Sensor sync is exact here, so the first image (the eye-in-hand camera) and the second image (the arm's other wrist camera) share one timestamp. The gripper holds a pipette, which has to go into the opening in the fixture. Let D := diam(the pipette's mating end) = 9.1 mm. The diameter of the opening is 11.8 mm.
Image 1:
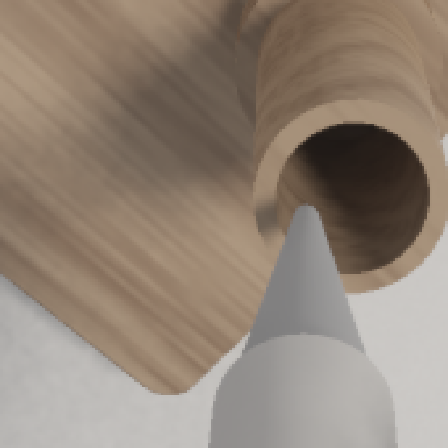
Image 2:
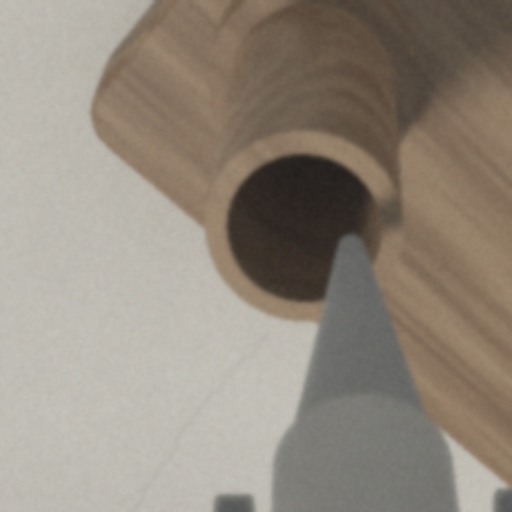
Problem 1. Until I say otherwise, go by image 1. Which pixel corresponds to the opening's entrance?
x=352, y=200
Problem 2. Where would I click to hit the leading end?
x=306, y=216
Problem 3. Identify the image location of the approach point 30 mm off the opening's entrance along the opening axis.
x=372, y=397
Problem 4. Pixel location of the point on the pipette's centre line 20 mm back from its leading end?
x=304, y=338
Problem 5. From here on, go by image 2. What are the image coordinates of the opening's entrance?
x=304, y=230
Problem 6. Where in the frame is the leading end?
x=351, y=246
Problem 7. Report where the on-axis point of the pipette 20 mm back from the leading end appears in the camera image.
x=358, y=384
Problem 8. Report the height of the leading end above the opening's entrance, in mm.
3
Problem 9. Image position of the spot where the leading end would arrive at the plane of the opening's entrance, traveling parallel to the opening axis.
x=351, y=230
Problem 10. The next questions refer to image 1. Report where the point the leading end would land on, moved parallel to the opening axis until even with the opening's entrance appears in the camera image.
x=305, y=201
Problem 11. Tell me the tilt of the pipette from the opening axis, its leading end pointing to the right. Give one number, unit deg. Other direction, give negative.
+1
